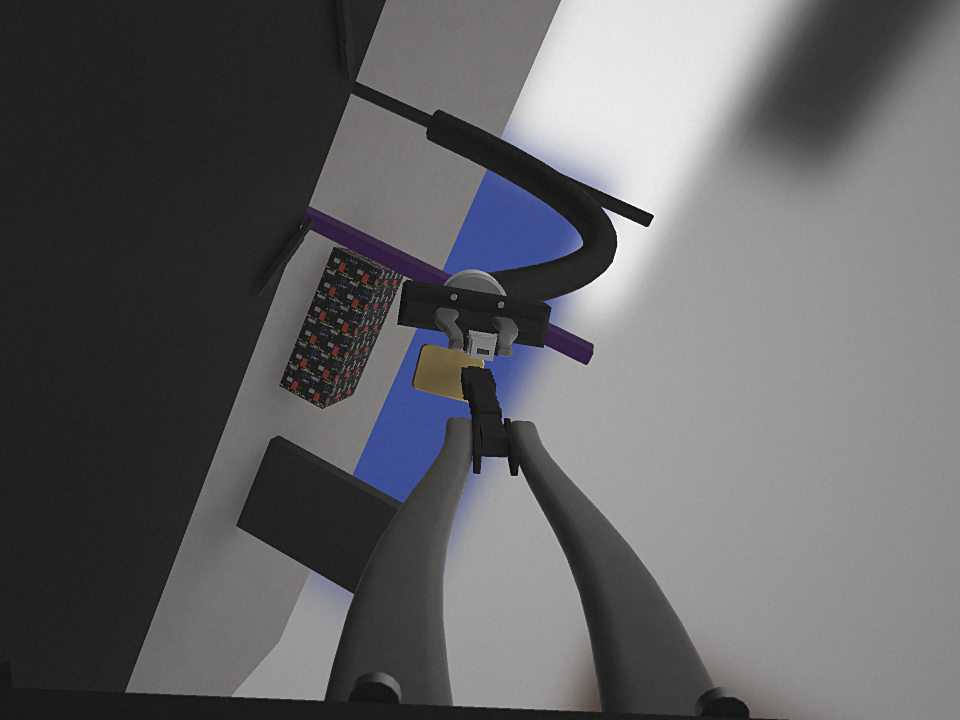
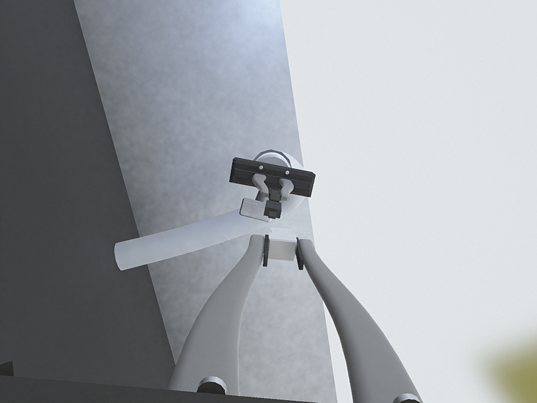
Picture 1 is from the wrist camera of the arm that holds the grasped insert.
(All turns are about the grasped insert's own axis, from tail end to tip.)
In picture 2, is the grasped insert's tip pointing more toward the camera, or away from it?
toward

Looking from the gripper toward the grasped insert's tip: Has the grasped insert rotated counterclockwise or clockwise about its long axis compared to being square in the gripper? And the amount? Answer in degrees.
0.0°
